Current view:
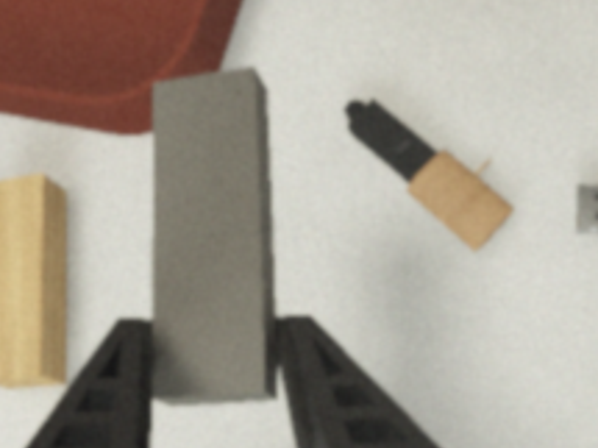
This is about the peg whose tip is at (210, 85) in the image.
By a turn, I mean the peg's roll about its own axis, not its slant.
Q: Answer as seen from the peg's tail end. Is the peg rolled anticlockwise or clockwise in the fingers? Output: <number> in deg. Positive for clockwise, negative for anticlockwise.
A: -20
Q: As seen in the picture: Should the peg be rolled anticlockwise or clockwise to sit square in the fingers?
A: clockwise
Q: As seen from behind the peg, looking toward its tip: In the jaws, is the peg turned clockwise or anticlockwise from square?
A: anticlockwise
